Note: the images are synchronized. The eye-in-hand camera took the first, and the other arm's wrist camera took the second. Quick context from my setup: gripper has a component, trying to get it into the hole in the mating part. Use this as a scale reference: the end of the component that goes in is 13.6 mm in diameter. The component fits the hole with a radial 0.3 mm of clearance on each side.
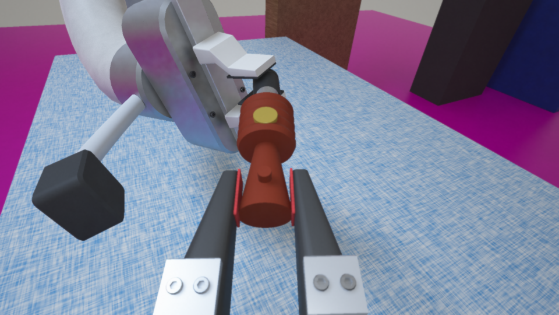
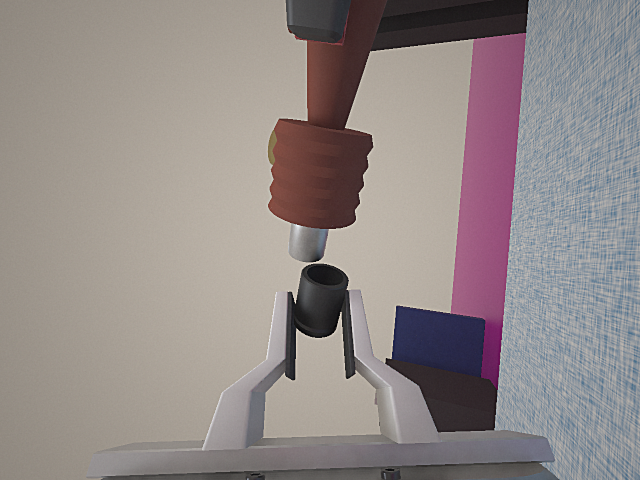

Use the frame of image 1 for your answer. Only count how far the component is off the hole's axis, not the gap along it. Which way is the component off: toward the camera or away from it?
Toward the camera, 8.9 mm.
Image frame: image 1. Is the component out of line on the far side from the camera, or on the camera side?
On the camera side, 8.9 mm.
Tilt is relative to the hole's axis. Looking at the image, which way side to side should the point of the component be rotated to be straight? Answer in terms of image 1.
Left
